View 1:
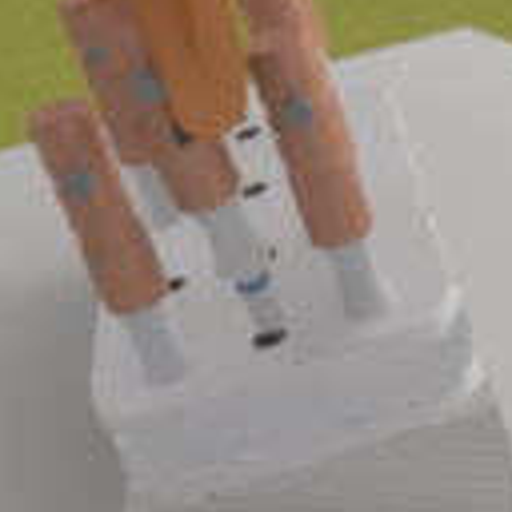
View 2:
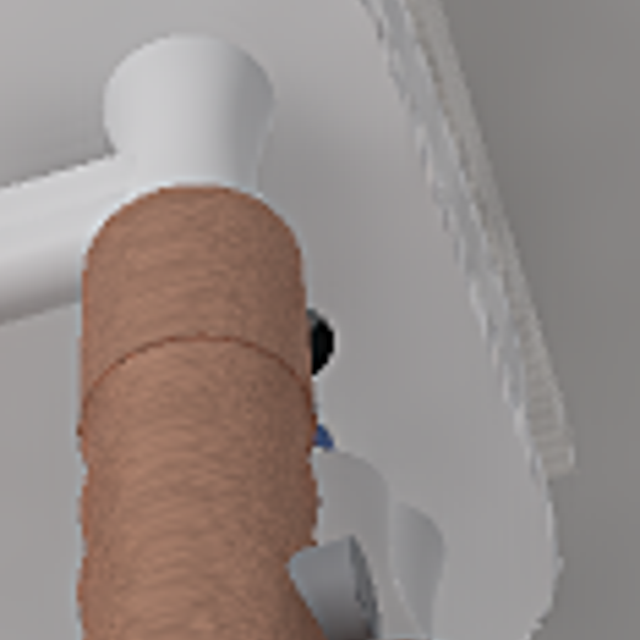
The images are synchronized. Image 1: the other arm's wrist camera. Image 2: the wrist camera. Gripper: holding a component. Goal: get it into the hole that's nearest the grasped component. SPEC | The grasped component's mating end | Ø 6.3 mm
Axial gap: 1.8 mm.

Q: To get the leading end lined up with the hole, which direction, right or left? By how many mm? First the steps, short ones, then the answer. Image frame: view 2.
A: Leading end at (247, 354), hole at (283, 344)
Gap along the axis ≈ 1.8 mm
Pushed straight in, it lands at (246, 335)
Its miss has a component of 36.1 px left
Scale that way ≈ 15.44 px/mm
Offset = 36.1 / 15.44 = 2.3 mm
So: Right, 2.3 mm
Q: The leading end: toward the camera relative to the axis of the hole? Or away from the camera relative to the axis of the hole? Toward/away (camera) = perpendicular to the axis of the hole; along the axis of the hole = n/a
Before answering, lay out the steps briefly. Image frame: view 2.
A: View 2: leading end at (247, 354), hole at (283, 344)
View 1: leading end at (273, 322), hole at (269, 338)
Let g be the gap along the axis, d the offset away from view 2's camera, and s the offset to the right in view 2
s ≈ -2.3 mm
In view 2 it looks 0.4 mm out along the axis: 0.63 g + 0.78 d + 0.01 s = 0.4
In view 1 it looks 1.8 mm across the axis (right is positive): -0.92 d - 0.38 s = 1.8
Solving: g = 1.9 mm, d = -1.0 mm
So: Toward
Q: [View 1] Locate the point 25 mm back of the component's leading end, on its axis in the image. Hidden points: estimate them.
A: (223, 222)
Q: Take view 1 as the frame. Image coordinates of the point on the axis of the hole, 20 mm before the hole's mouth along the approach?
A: (233, 247)
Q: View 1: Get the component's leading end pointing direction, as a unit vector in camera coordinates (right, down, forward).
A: [0.31, 0.75, 0.59]
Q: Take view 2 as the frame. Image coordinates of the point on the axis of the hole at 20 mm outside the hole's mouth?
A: (299, 566)
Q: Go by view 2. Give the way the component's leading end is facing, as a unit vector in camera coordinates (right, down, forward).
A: [-0.27, -0.44, 0.86]
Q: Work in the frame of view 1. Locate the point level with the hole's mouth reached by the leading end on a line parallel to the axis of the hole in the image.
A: (276, 330)
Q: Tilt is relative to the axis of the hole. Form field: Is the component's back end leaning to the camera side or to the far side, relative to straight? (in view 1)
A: The back end leans 10° to the camera side.
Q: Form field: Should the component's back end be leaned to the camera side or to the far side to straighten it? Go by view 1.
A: The back end should be leaned 10° to the far side.
